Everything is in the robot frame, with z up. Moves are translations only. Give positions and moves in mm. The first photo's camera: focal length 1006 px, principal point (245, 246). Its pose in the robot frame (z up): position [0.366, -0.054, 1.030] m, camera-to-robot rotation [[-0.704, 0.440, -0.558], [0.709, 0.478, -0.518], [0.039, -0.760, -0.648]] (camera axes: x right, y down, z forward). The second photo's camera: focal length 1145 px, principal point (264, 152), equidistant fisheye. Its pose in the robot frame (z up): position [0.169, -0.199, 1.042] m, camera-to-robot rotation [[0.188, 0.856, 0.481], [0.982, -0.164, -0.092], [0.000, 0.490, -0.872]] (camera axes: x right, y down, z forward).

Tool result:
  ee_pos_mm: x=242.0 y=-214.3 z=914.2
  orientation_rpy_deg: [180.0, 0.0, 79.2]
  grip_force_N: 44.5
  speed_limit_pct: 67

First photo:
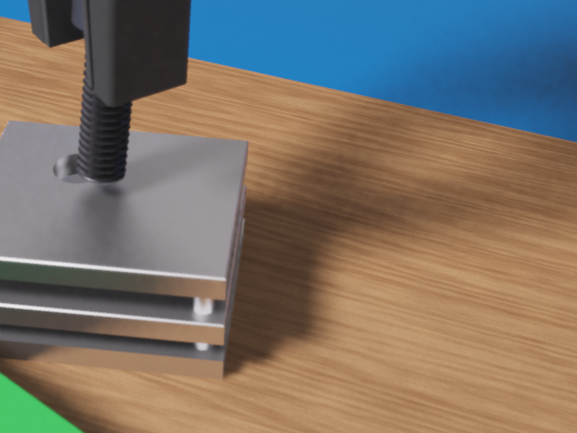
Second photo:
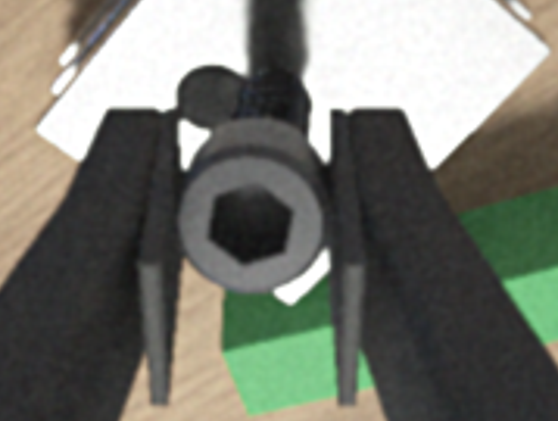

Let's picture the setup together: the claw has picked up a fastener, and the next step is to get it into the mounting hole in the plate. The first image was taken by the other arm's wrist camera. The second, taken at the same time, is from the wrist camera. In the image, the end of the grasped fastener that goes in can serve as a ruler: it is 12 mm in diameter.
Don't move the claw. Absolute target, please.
x=242.0 y=-214.3 z=914.2

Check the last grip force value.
44.5 N

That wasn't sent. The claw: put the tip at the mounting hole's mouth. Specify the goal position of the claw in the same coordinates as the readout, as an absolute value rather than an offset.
x=241.3 y=-224.3 z=910.1
